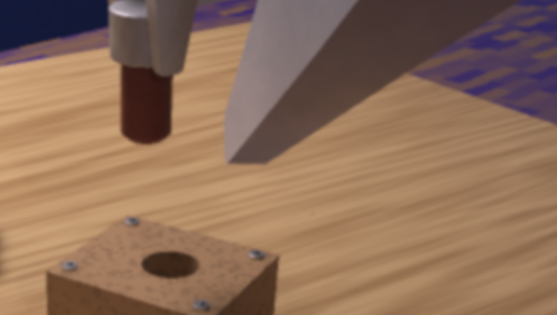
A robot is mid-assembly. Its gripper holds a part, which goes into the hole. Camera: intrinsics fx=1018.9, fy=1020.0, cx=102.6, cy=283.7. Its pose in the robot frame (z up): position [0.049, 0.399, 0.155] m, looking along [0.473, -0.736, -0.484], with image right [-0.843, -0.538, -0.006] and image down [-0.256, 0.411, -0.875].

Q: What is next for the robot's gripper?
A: Move the part 8 mm to the right and 4 mm further from the camera. Then push it straight in.
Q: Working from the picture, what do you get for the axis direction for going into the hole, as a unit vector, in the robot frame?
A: [0.00, 0.00, -1.00]
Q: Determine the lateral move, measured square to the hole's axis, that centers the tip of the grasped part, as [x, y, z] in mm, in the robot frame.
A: [-5.3, -7.6, 0.0]
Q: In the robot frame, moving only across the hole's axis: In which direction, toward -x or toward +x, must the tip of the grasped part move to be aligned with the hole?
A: -x
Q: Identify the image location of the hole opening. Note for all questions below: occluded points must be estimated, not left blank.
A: (170, 264)
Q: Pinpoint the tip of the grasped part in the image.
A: (145, 137)
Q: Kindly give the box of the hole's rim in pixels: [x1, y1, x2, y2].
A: [141, 251, 199, 278]
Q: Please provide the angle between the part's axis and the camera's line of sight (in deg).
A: 69°
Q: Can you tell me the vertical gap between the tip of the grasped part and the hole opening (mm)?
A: 44 mm
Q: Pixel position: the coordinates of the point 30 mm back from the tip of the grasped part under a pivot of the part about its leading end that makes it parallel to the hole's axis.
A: (147, 36)
